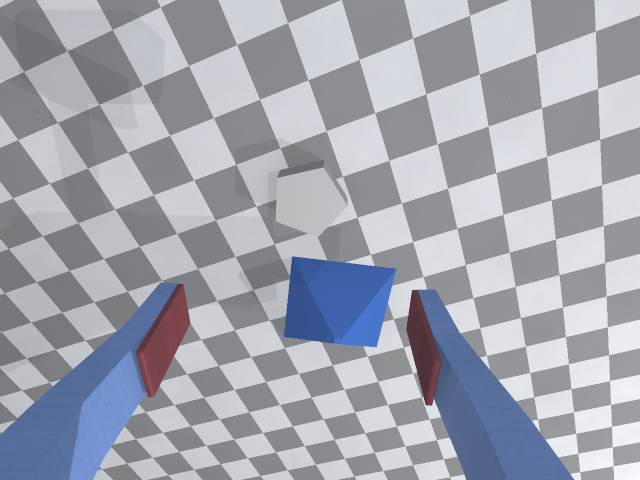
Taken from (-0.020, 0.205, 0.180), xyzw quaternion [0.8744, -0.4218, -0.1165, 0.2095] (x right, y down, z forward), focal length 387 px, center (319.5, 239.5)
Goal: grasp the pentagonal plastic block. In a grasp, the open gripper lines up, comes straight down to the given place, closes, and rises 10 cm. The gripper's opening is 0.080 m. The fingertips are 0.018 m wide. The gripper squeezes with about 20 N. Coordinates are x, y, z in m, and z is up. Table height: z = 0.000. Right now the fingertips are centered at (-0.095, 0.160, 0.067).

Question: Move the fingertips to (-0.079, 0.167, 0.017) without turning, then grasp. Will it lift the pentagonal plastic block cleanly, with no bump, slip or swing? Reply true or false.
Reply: false

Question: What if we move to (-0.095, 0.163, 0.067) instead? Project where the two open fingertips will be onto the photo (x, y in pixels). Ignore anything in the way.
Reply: (181, 299) and (403, 305)

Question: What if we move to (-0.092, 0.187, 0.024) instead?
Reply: (169, 209) and (351, 213)

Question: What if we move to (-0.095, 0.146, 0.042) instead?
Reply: (236, 284) and (422, 289)

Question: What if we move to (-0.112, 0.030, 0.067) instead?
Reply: (413, 469) and (585, 475)
